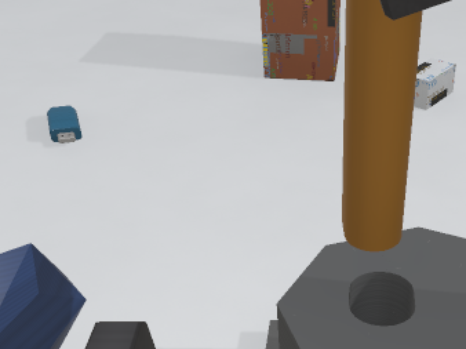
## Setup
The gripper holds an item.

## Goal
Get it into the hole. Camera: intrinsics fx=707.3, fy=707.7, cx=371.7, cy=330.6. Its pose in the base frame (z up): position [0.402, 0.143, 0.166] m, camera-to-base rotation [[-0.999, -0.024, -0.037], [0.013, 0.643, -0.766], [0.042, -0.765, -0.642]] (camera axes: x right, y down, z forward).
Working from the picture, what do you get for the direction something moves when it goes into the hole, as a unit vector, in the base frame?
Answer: [0.00, 0.00, -1.00]

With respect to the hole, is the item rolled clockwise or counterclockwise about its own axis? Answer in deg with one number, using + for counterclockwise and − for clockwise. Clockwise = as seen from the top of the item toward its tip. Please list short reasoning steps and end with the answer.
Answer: Across its tip, its midline runs from (342, 227) to (399, 225)
Matched to the hole, that would run from (342, 225) to (399, 226)
So it's rolled about 6° counterclockwise
=> 6

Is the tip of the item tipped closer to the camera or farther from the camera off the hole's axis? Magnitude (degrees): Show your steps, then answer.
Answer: If it were straight, the item would be seen about 58° from end-on
It's seen about 54° from end-on
Its top leans 58 - 54 = 4° closer to the camera, so its tip points farther from the camera
=> 4° farther

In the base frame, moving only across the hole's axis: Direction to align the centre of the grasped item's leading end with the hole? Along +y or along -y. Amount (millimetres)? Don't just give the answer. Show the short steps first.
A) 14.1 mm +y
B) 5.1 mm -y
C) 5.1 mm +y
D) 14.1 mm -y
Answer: Move right ≈ 3.8 mm, along [-1.00, 0.05, 0.00]
Move farther from the camera ≈ -4.9 mm, along [-0.05, -1.00, 0.00]
y: 3.8 × 0.05 + -4.9 × -1.0 = 5.1 mm
=> C

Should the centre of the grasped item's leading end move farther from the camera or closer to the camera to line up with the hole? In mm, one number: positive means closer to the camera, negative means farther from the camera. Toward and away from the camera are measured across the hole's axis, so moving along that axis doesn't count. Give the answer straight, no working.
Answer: 4.9

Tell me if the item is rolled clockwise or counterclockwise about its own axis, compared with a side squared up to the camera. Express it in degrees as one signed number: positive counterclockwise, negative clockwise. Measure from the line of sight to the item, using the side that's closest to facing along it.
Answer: 8

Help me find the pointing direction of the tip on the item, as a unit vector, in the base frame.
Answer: [0.00, -0.08, -1.00]
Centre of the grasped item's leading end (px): (371, 226)
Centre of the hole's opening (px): (381, 297)
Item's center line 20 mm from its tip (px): (375, 157)
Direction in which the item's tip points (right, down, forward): [-0.05, 0.71, 0.70]
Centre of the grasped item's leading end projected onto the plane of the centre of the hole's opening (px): (368, 285)
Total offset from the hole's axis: 6.2 mm
